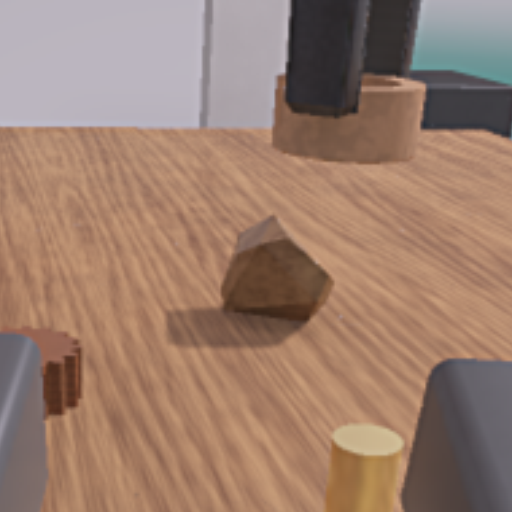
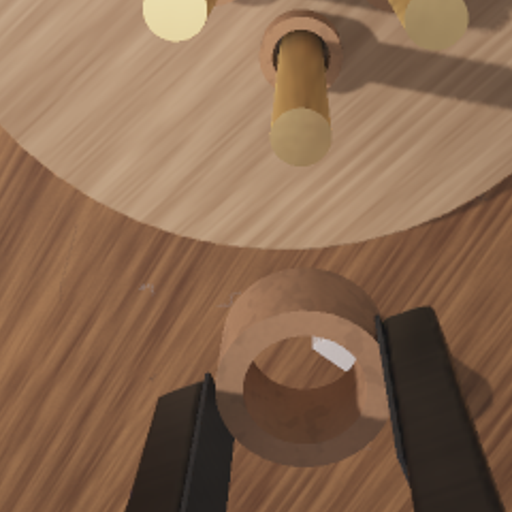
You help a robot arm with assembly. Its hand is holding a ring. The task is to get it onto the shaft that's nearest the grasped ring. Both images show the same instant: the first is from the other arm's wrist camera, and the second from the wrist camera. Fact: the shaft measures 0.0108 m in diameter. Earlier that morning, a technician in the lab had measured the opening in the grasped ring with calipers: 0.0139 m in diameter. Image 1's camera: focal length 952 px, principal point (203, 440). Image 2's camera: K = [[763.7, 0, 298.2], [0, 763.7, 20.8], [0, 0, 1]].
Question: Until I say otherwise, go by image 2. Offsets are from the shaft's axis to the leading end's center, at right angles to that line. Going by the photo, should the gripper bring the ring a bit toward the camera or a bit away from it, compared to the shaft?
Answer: A bit toward the camera, 10.3 mm.

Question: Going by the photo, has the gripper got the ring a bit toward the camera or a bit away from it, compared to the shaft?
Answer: A bit away from the camera, 10.3 mm.
